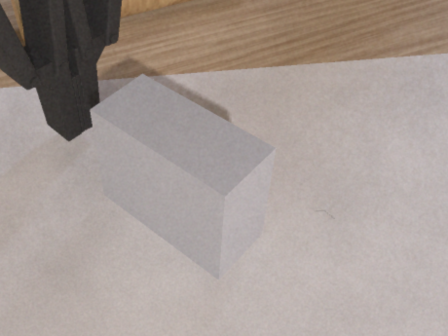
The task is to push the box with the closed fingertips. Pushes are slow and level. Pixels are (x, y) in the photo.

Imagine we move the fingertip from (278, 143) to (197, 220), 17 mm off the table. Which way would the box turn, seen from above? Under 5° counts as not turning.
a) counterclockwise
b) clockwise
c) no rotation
b
